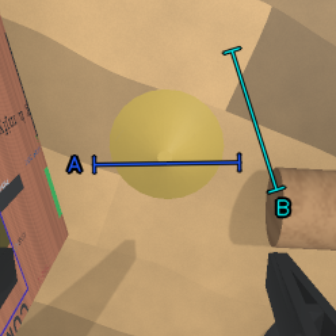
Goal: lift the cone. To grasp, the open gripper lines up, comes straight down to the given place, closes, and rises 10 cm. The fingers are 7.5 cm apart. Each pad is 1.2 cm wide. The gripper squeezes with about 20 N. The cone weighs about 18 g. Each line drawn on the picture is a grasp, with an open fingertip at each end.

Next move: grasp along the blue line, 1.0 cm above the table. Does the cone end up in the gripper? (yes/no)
no
